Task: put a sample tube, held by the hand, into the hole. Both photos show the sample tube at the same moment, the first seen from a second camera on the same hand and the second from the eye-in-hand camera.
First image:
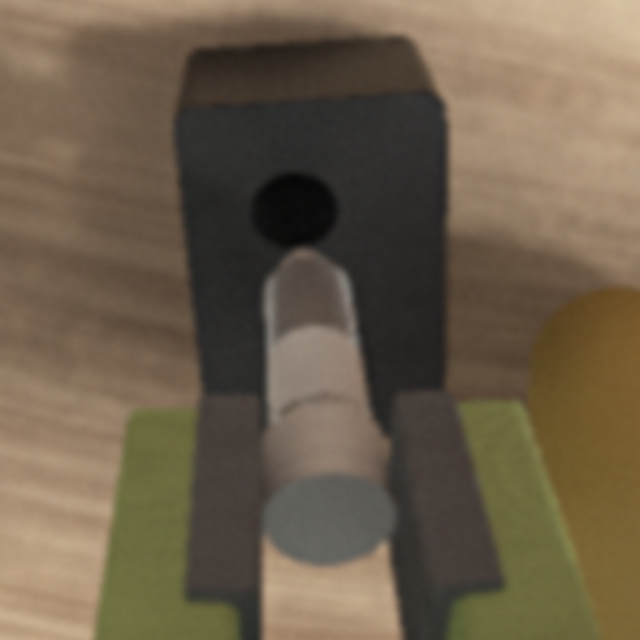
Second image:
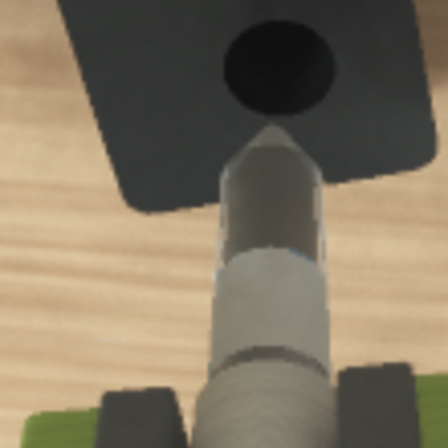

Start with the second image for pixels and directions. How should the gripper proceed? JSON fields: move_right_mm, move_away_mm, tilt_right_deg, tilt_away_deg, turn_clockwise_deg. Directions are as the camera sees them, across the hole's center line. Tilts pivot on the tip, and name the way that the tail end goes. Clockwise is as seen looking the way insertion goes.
{"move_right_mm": 0.9, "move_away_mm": 0.0, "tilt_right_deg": 0, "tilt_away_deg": 0, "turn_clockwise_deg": 0}
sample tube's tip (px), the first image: [303, 256]
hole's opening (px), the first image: [294, 211]
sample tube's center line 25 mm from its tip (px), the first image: [312, 344]
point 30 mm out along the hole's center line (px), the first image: [301, 303]
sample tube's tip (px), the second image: [272, 135]
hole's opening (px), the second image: [279, 69]
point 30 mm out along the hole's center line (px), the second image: [279, 203]
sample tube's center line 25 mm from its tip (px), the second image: [270, 263]
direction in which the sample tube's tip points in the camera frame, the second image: [0.03, -0.56, 0.83]
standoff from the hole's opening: 15.7 mm
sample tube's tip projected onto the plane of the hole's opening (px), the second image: [272, 69]
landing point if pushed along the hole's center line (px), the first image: [299, 211]
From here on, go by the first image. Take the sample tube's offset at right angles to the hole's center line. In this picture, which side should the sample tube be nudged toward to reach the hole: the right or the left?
It should be nudged toward the left.
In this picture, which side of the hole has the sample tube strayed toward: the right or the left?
It has strayed toward the right.
